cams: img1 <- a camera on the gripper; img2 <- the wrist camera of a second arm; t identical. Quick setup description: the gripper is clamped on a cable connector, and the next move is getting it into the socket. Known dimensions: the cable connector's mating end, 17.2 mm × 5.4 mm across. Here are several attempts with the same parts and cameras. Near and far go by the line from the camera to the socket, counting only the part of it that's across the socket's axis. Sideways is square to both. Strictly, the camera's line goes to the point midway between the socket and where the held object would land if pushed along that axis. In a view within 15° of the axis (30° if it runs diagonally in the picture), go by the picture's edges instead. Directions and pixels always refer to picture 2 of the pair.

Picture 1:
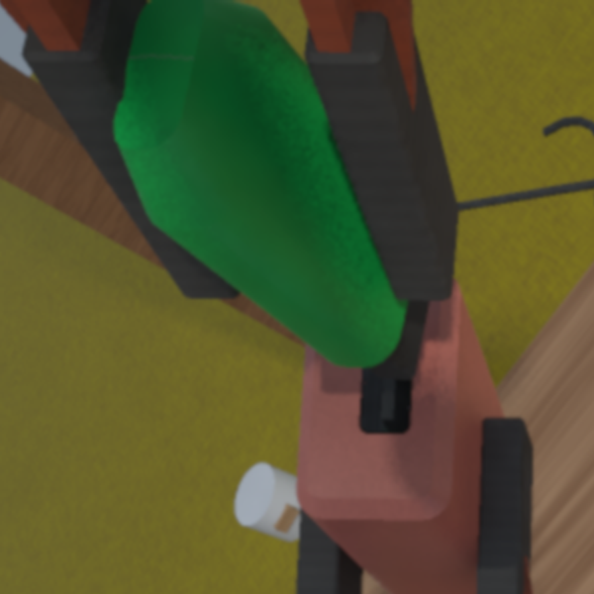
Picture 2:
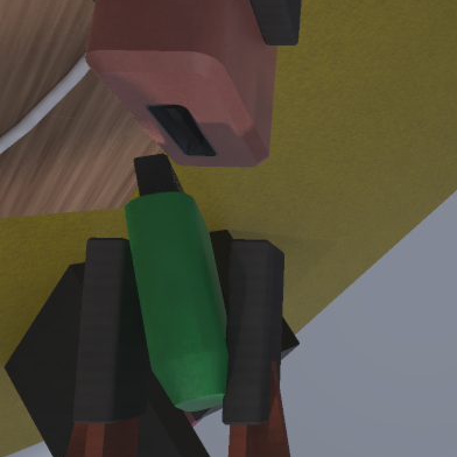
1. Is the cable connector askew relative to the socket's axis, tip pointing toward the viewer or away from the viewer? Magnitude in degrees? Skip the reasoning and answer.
Away, 7°
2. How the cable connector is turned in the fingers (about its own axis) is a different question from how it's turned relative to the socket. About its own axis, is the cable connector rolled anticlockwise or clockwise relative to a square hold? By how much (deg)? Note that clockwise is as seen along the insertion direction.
Clockwise, 9°
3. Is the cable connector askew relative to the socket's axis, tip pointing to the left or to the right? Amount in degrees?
Left, 15°
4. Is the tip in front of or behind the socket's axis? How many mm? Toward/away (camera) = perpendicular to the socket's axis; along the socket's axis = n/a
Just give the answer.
Behind, 4.9 mm
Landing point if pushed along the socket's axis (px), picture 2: (166, 141)

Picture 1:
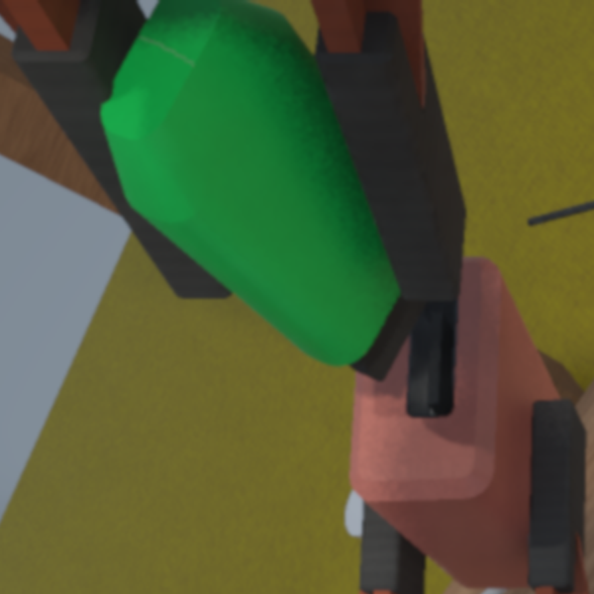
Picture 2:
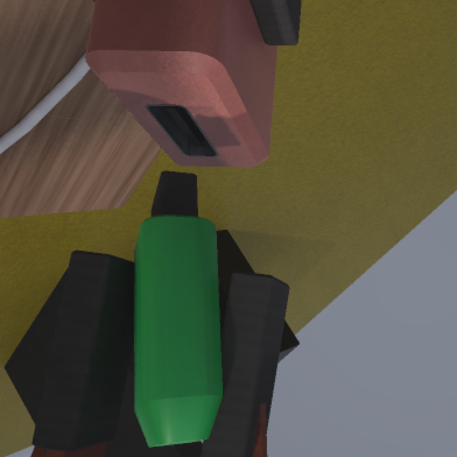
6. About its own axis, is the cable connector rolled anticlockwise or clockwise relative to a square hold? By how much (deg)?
Clockwise, 28°
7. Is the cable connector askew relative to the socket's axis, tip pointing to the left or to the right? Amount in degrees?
Left, 7°
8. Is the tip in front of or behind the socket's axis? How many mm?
In front, 1.5 mm
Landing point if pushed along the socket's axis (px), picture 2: (180, 128)

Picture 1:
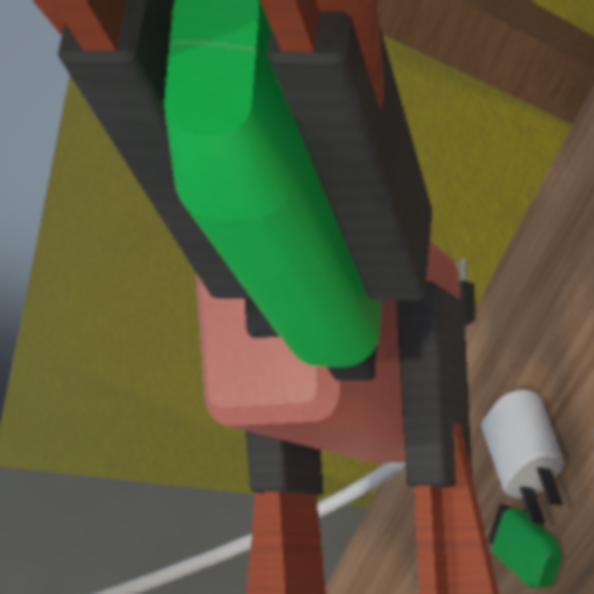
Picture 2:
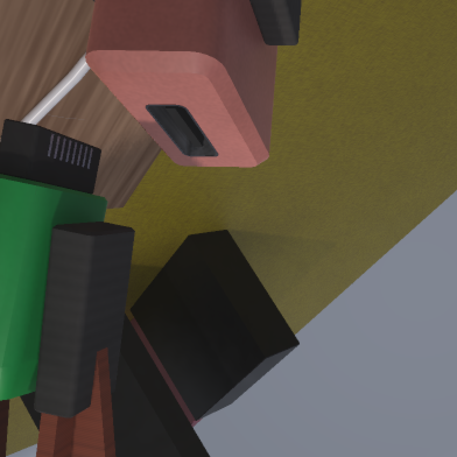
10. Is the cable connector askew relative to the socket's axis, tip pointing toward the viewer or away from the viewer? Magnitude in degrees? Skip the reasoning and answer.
Toward, 19°
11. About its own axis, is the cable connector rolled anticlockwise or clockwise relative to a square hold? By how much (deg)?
0°
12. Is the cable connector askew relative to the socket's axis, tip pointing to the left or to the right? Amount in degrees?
Right, 2°
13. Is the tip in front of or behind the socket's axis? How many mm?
In front, 0.4 mm
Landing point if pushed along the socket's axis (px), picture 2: (63, 102)

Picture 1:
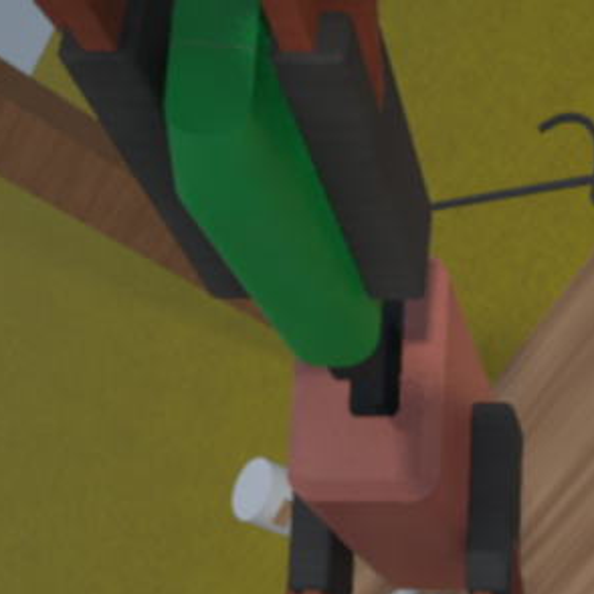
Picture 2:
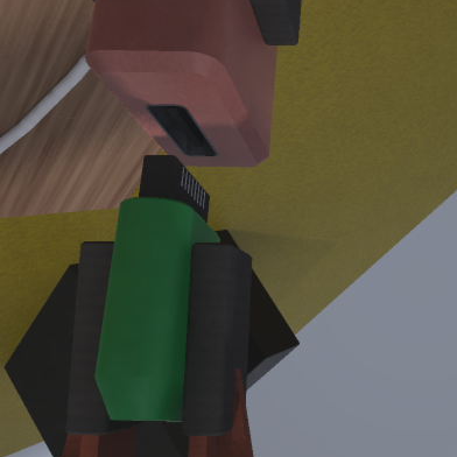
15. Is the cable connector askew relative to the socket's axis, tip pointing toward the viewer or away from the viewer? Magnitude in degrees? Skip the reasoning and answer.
0°
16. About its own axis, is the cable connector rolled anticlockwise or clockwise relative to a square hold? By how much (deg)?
0°
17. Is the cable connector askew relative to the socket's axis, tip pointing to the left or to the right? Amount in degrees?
0°
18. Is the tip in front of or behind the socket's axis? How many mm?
0.0 mm
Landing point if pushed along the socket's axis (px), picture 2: (184, 132)

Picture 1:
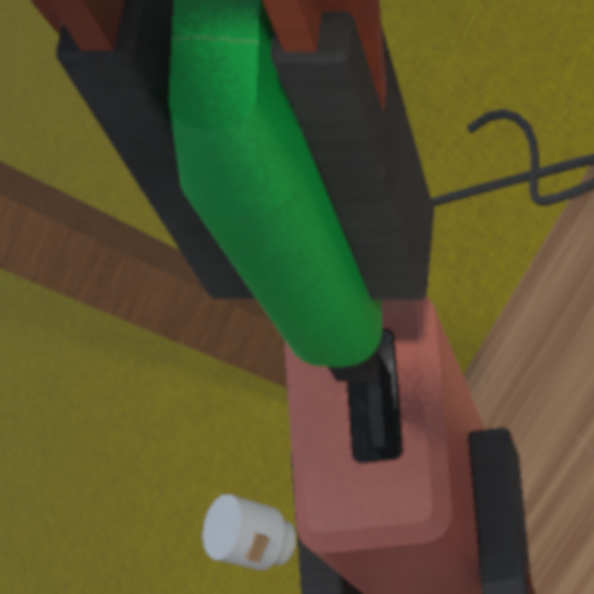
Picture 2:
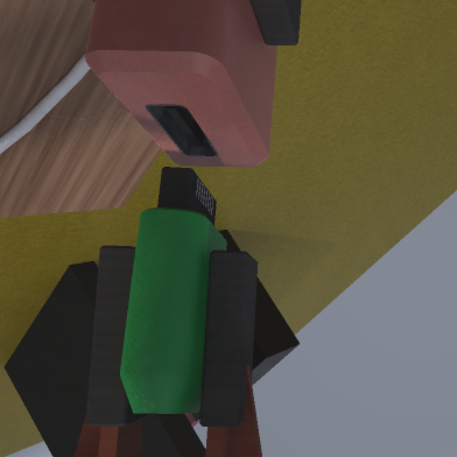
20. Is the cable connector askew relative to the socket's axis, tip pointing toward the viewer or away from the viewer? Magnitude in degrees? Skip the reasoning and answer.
Toward, 2°
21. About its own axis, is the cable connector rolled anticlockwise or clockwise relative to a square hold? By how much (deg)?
Anticlockwise, 3°
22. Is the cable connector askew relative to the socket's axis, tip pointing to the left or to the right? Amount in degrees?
0°
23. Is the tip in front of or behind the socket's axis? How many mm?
Behind, 6.4 mm
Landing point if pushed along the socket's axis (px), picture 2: (195, 150)

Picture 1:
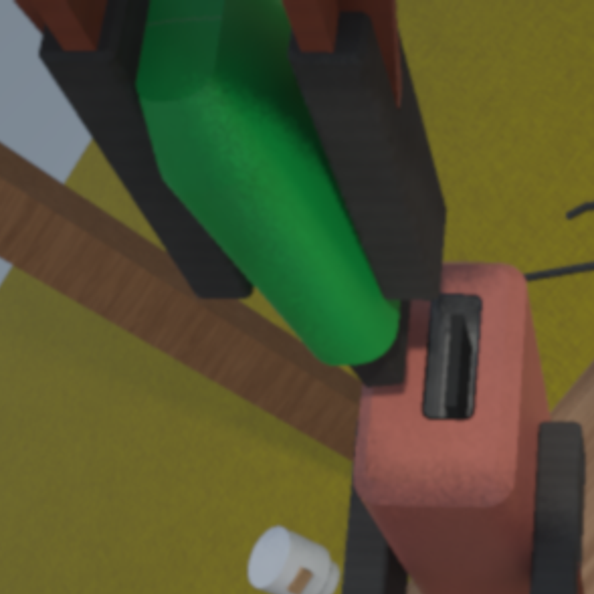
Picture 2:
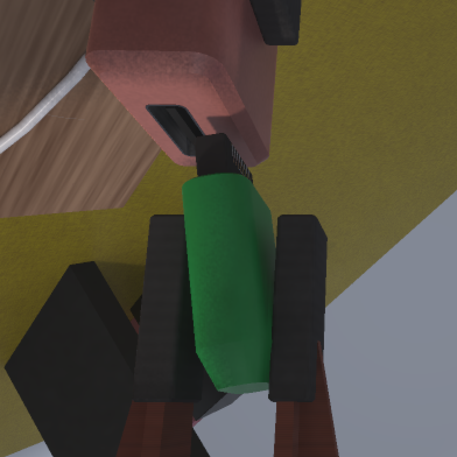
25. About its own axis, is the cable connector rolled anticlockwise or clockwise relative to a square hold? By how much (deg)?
0°
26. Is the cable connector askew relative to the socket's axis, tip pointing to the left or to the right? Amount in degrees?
Left, 10°
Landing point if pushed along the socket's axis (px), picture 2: (227, 136)
